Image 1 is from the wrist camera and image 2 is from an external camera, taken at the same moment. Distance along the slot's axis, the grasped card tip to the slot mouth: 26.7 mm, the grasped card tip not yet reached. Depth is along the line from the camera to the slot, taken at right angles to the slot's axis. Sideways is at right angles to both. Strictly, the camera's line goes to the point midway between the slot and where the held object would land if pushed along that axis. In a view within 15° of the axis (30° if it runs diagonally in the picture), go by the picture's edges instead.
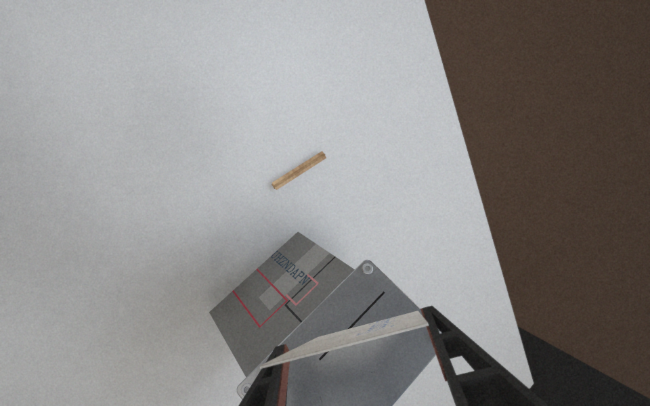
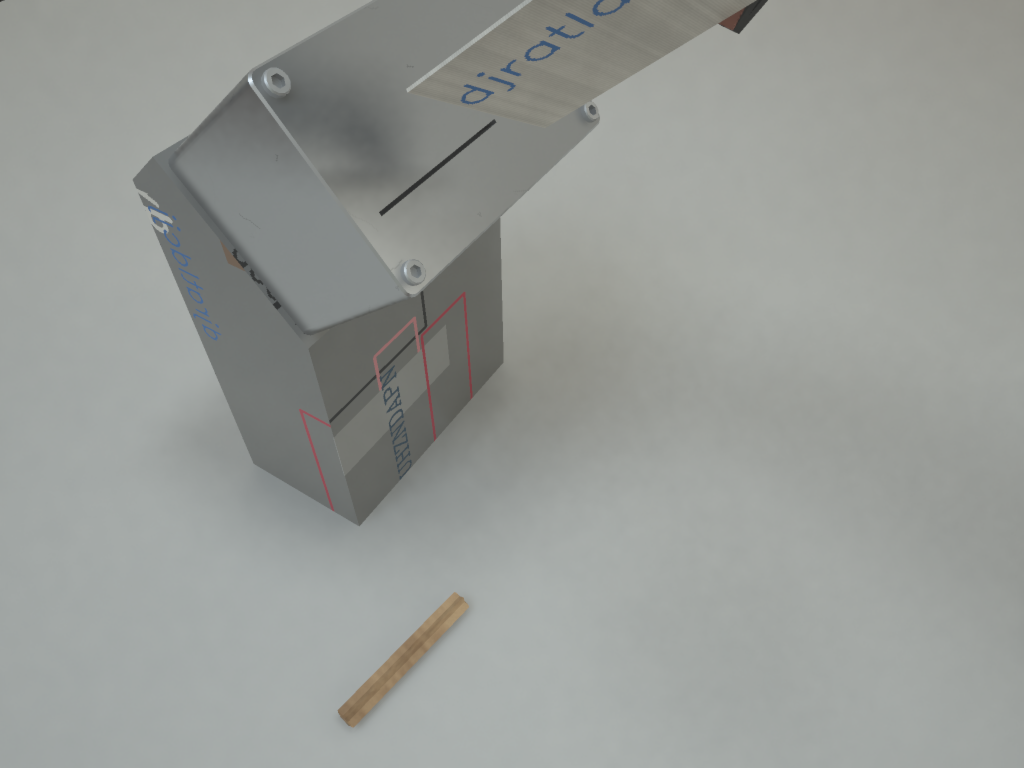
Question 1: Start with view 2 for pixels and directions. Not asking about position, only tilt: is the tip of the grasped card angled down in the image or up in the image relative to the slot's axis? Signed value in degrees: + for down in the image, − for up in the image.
2
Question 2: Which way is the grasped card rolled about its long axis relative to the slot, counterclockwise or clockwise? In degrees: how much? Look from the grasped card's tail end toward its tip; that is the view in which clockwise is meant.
31 degrees clockwise
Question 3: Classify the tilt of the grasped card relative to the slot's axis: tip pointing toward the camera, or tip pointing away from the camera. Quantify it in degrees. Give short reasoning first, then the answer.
Tip at (482, 111)
30 mm back along its center line: (580, 46)
If it were straight, that would be at (567, 58)
The difference has a component of 20.1 px away from the camera
At about 2.8 px/mm, that's 20.1 / 2.8 = 7.2 mm
Its tail end leans asin(7.2 / 30) = 14° that way, so its tip points toward the camera
So: 14 degrees toward
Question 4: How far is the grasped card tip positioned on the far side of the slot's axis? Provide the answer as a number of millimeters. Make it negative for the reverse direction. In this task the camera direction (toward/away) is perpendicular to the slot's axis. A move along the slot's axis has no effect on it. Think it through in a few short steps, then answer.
Tip at (482, 111), slot at (441, 164)
Gap along the axis ≈ 26.7 mm
Pushed straight in, it lands at (422, 148)
Its miss has a component of 8.9 px toward the camera
Scale that way ≈ 2.73 px/mm
Offset = 8.9 / 2.73 = 3.3 mm
So: -3.3
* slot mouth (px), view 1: (352, 324)
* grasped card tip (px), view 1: (367, 324)
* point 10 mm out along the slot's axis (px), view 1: (353, 322)
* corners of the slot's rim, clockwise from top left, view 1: (382, 292), (383, 294), (321, 359), (319, 357)
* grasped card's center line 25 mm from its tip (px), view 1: (362, 329)
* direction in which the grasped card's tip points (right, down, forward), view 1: [0.20, 0.23, 0.95]
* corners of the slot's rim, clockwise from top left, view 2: (381, 210), (492, 120), (494, 124), (384, 214)
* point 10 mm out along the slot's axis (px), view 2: (463, 151)
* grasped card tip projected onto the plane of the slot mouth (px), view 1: (364, 329)
